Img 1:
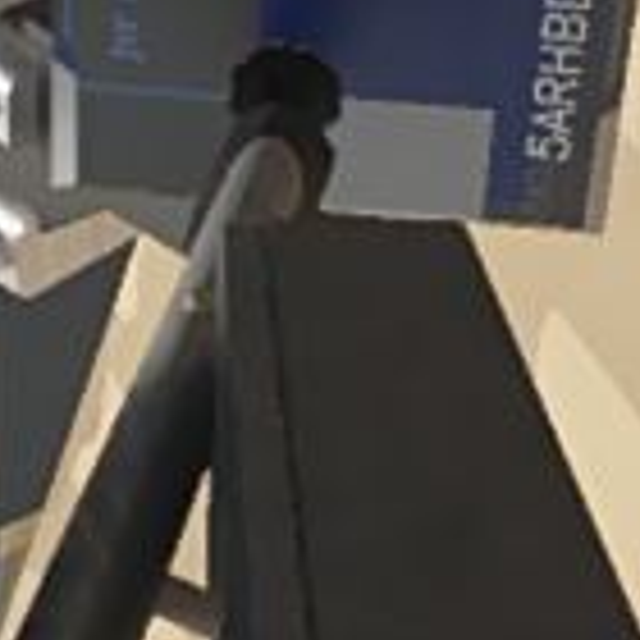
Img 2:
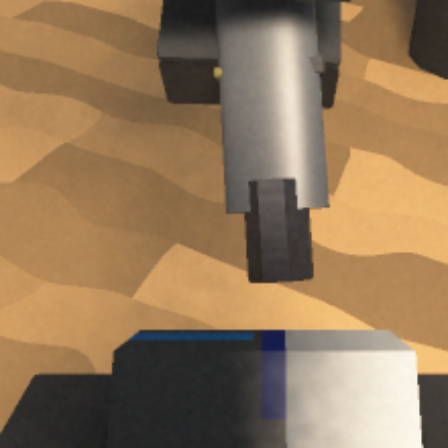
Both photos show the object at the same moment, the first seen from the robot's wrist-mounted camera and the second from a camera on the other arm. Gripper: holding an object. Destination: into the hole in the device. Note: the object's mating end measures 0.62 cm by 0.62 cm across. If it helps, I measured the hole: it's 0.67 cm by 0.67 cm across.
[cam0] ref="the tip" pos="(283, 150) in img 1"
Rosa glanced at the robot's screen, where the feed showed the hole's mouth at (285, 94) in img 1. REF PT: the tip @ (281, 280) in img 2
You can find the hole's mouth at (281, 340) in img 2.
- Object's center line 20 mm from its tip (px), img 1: (191, 370)
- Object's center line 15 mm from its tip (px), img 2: (272, 131)
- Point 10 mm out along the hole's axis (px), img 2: (281, 237)
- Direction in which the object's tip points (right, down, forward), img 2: [0.06, 0.99, -0.15]
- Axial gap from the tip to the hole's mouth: 5.7 mm
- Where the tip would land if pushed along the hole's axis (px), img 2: (282, 340)
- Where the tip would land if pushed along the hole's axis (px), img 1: (285, 94)

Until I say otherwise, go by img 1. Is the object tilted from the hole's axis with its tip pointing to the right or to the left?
Right

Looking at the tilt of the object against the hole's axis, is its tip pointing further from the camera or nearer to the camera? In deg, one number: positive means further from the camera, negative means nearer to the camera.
3.6

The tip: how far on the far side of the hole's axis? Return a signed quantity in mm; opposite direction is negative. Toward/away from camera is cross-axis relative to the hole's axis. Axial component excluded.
0.0
